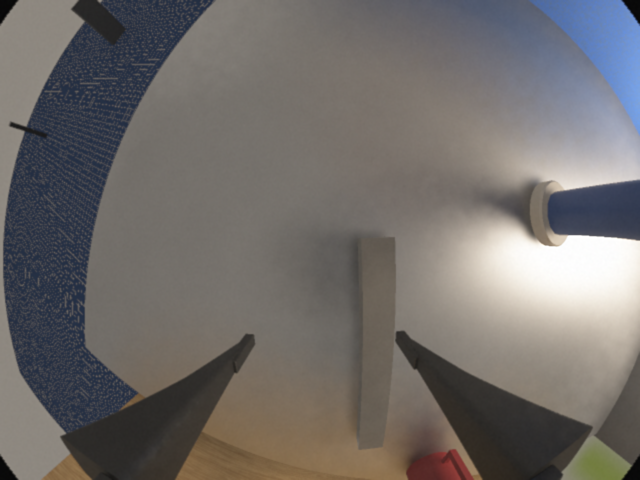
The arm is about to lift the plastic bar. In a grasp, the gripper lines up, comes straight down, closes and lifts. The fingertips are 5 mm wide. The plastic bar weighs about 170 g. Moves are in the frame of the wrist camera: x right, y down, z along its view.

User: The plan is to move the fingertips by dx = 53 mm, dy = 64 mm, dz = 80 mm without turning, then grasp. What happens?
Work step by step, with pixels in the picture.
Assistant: Open fingertips: (331, 365) and (415, 358)
Their height above the table: 11 mm
Way in: clear.
The fingers overlap it by 13 mm from their tips.
Width at the pads: 30 mm
Once gripped, the pads press on it head-on.
Weight: about 170 g
Center of mass: (375, 363), 3 mm horizontally from the middle of where it's gripped
The pads can hold that.
Answer: It's held firmly, and lifts cleanly.

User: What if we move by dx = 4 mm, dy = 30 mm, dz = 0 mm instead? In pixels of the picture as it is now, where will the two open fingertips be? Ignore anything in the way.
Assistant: (263, 377) and (396, 374)

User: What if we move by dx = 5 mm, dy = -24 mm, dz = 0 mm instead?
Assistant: (260, 305) and (405, 301)

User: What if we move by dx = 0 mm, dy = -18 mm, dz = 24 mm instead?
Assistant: (261, 303) and (387, 301)

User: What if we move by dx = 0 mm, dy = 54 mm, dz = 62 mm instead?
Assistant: (275, 364) and (371, 363)

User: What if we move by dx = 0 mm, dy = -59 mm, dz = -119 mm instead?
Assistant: (60, 272) and (599, 258)

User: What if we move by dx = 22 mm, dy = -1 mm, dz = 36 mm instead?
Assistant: (294, 321) and (407, 316)

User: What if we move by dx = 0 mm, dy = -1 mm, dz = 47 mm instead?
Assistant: (269, 315) and (378, 313)
